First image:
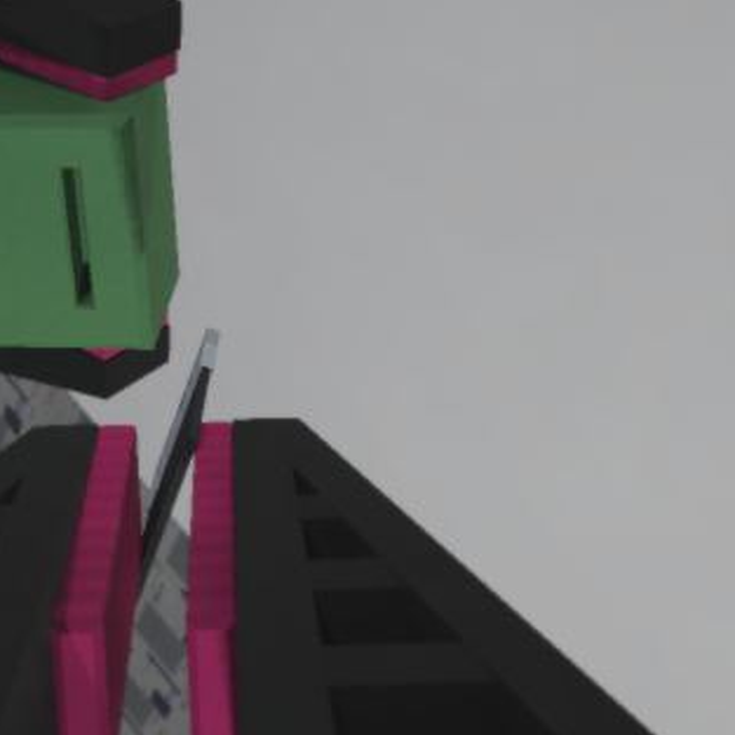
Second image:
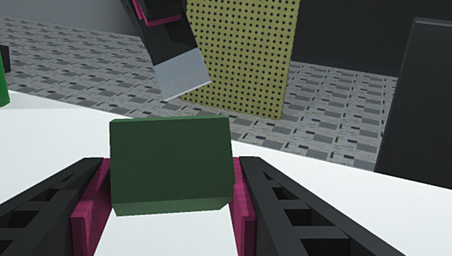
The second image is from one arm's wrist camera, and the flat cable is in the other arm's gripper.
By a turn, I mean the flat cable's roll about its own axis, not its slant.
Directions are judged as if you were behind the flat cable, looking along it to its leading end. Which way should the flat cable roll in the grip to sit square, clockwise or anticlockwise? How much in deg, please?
anticlockwise, 21°
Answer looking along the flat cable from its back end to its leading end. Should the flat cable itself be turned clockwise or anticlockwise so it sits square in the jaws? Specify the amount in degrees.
anticlockwise, 21°
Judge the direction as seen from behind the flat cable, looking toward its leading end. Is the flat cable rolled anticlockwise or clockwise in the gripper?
clockwise
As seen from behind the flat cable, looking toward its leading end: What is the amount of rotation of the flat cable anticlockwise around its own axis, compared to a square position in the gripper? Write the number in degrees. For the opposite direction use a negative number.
-21
